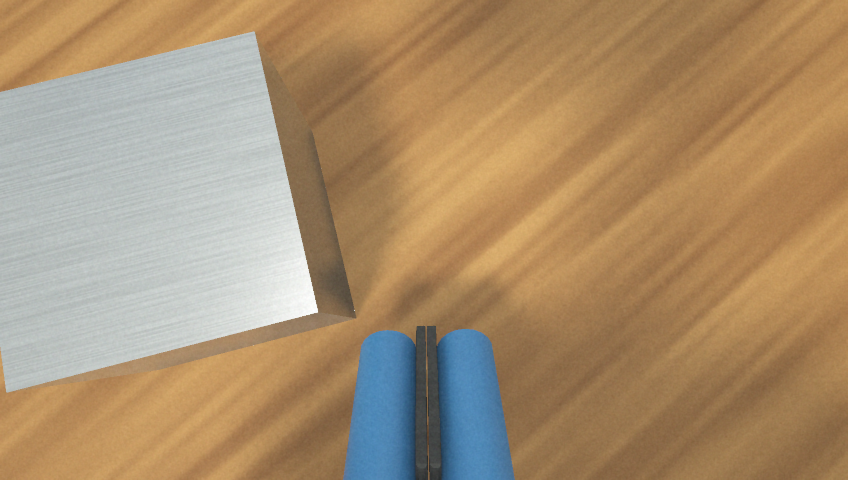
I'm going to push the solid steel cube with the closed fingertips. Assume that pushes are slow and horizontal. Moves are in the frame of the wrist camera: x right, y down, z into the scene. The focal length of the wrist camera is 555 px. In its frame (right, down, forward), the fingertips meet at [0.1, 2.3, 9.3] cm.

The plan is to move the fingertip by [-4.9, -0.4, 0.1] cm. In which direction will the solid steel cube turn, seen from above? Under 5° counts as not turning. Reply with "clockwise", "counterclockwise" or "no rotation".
clockwise

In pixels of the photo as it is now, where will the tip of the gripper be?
[138, 351]
